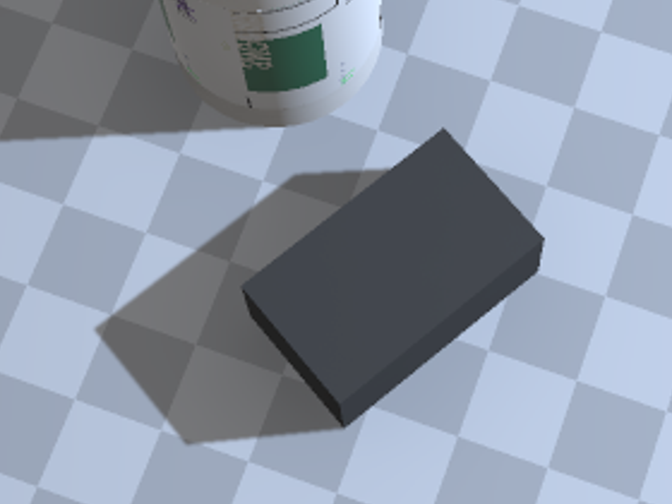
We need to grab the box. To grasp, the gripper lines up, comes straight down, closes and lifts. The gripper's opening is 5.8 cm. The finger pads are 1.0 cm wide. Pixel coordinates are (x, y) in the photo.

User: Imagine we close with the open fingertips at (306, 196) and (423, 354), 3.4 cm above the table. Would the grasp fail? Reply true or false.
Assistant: true
